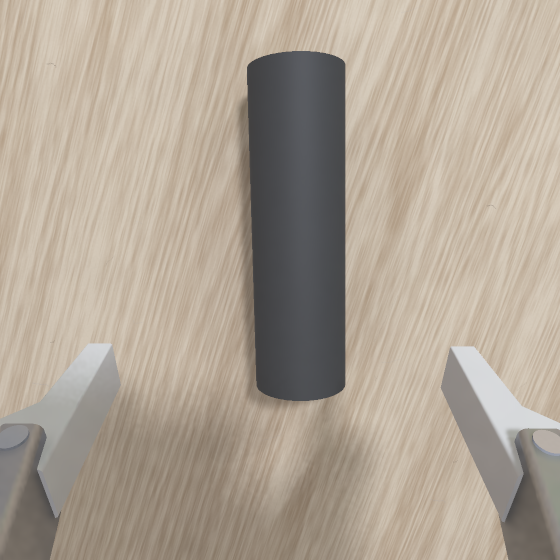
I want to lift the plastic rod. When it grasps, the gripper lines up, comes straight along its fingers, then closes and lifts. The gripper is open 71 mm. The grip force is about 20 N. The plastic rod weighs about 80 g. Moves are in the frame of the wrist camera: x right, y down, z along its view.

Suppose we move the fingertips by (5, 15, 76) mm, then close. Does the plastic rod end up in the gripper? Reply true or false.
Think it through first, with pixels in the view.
Open fingertips: (200, 365) and (383, 367)
Their height above the table: 6 mm
Way in: clear.
The fingers overlap it by 23 mm from their tips.
Width at the pads: 31 mm
Once gripped, the pads press on it head-on.
Weight: about 80 g
Center of mass: (298, 233)
The pads can hold that.
Answer: true

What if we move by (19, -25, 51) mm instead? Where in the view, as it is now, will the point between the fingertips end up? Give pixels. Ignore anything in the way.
(336, 261)

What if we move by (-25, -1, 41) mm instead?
(198, 336)
